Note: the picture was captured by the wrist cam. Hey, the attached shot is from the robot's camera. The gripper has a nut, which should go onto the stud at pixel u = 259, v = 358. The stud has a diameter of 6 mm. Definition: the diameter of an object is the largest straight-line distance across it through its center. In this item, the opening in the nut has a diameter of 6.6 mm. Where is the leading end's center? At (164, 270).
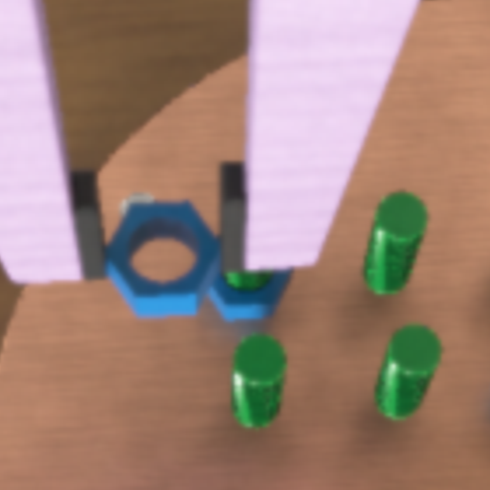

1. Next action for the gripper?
Swing the nut's rear end 4° closer to the camera, pivoting on its leading end. Move the nut 9.8 mm right and 2.1 mm closer to the camera. Then push it straight on.

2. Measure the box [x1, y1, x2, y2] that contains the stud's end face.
[233, 333, 286, 384]

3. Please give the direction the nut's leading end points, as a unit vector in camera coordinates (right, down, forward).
[-0.01, 0.30, 0.95]

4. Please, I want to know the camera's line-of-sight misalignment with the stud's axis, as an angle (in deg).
17

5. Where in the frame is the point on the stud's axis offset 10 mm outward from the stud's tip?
(262, 330)

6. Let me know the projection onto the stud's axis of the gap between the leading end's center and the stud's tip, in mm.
21.9

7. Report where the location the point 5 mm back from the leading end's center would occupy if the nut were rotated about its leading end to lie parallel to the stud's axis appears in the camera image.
(162, 252)

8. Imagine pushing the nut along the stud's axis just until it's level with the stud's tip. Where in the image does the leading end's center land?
(169, 339)
